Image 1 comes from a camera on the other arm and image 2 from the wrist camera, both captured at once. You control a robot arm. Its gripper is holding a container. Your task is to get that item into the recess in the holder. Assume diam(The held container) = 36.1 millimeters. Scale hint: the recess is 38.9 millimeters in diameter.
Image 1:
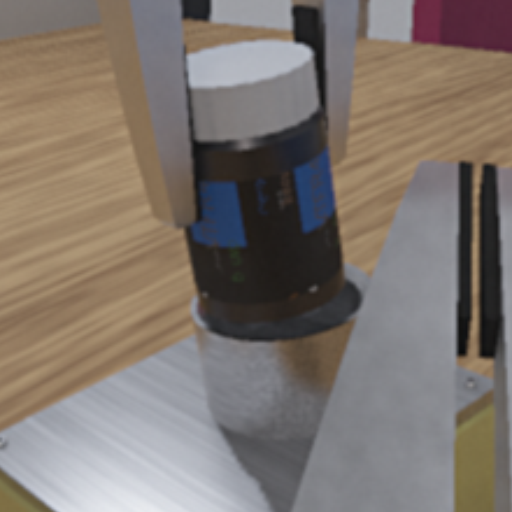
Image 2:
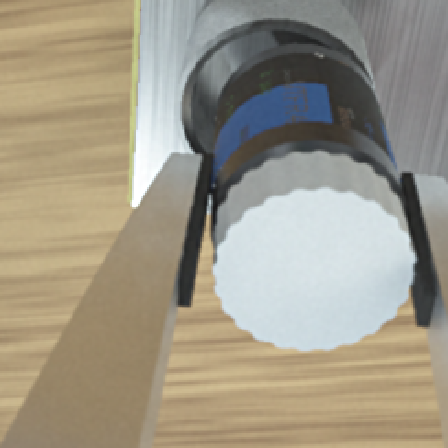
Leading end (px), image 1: (272, 293)
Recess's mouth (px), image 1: (282, 296)
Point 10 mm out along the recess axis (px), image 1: (277, 259)
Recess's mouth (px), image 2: (276, 115)
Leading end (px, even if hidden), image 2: (297, 115)
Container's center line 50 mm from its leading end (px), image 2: (311, 247)
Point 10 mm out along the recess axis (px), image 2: (276, 136)
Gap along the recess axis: 0.33 cm
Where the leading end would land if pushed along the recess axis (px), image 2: (297, 109)
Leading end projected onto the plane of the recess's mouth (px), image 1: (274, 305)
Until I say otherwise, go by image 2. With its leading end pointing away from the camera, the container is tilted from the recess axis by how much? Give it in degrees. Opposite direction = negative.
-1
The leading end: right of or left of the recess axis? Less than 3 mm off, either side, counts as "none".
Right
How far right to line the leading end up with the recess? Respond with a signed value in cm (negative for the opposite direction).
-0.47
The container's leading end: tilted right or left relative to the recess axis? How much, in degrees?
Left, 2 degrees
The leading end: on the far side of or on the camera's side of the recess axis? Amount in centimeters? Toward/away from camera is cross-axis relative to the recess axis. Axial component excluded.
Camera's side, 0.14 cm
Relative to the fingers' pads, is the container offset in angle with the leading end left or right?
Left
